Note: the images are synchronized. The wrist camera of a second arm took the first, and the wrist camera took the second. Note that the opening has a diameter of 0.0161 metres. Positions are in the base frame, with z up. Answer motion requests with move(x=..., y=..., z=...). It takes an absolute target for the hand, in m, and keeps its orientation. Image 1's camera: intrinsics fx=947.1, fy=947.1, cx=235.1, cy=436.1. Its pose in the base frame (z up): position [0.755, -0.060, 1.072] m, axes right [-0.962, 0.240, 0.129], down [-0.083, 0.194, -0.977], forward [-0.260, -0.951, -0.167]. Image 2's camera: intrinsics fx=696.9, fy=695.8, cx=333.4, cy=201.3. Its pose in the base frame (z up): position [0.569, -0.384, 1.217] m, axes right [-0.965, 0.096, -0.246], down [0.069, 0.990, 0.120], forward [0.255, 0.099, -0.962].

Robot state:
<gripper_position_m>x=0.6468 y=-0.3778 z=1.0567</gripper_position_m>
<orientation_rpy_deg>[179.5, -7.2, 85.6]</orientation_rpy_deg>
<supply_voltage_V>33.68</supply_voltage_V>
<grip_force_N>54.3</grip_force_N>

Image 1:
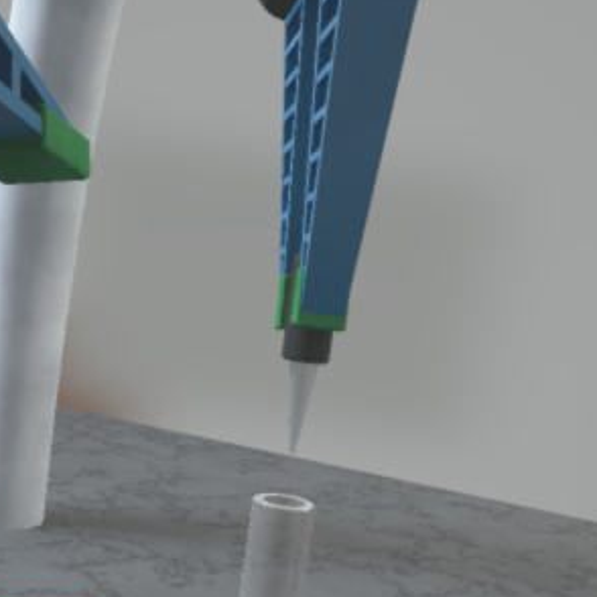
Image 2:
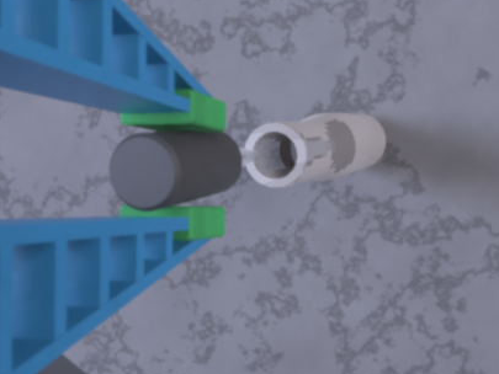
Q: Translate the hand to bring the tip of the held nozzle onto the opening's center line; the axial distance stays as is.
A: move(x=0.6475, y=-0.3766, z=1.0567)
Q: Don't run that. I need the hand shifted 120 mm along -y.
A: move(x=0.6468, y=-0.4978, z=1.0567)
